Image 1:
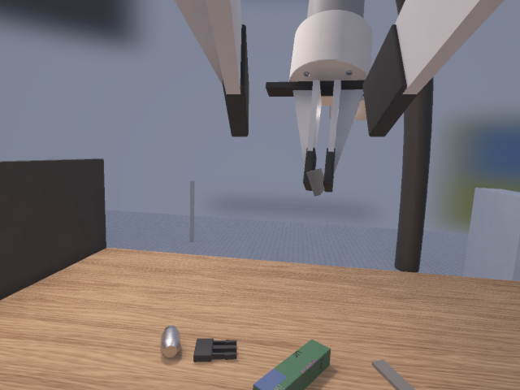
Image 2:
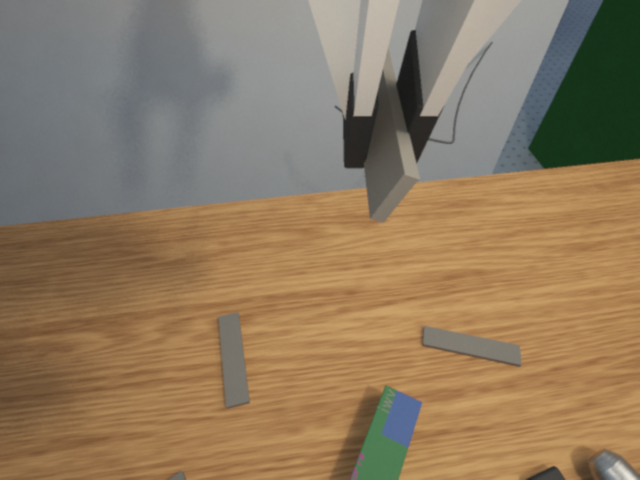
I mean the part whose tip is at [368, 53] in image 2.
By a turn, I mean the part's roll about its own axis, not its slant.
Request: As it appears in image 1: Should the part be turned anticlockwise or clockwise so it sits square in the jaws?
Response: clockwise
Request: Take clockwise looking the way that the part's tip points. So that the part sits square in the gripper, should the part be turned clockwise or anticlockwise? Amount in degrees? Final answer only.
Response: anticlockwise, 22°
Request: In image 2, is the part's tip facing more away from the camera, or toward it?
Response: away
